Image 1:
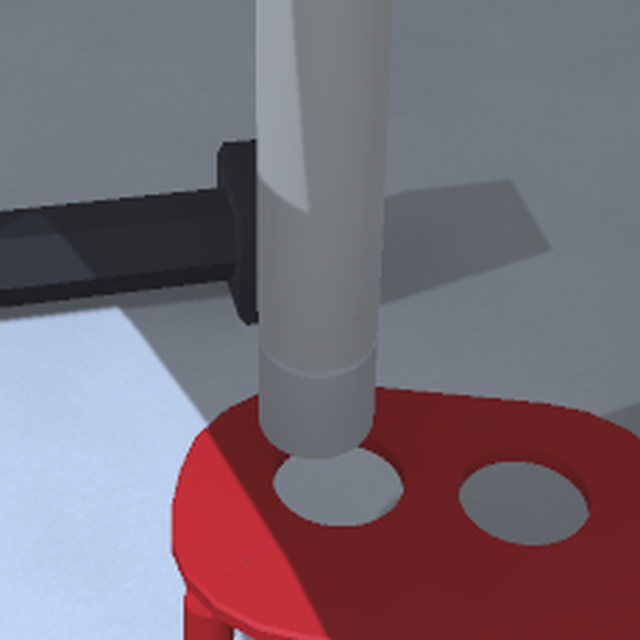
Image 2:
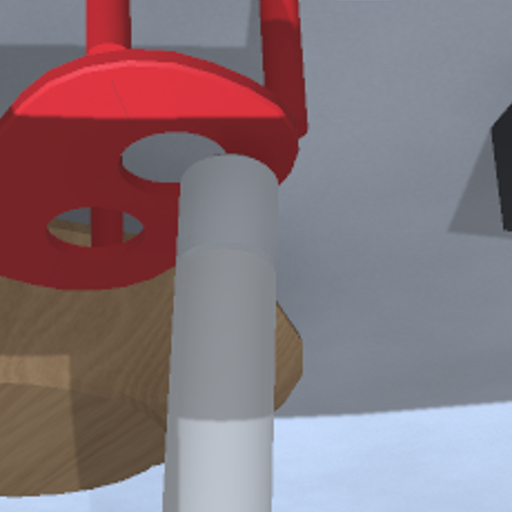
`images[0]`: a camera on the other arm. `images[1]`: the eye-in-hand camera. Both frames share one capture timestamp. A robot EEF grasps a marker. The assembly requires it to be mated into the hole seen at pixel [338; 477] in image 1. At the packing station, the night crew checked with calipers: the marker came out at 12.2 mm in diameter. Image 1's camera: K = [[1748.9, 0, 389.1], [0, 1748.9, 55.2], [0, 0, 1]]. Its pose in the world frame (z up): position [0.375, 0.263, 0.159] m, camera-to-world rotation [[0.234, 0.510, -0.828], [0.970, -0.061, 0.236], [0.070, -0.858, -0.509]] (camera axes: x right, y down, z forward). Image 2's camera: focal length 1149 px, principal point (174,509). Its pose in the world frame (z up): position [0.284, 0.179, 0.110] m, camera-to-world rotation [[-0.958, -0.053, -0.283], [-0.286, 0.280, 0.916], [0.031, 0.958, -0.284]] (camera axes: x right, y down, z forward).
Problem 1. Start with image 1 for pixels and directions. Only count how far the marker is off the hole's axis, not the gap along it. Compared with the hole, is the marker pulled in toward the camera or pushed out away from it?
Pushed out

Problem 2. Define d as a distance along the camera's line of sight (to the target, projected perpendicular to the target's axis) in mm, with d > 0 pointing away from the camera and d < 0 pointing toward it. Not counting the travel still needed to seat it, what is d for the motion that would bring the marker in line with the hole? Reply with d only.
-6.4

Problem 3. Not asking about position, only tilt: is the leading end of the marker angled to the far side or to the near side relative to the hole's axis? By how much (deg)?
far side, 6.3°

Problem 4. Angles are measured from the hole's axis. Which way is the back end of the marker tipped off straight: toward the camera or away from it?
The back end is tipped toward the camera.

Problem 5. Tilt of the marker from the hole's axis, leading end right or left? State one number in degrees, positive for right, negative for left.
+1.6
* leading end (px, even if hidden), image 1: (316,420)
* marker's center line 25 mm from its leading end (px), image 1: (319,249)
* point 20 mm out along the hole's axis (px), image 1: (350,327)
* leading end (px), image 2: (229,179)
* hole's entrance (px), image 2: (173,165)
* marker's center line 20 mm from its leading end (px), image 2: (224,319)
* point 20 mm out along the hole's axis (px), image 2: (178,311)
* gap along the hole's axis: 1.7 mm
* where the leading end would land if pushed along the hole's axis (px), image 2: (228,168)
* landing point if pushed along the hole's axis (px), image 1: (315,432)
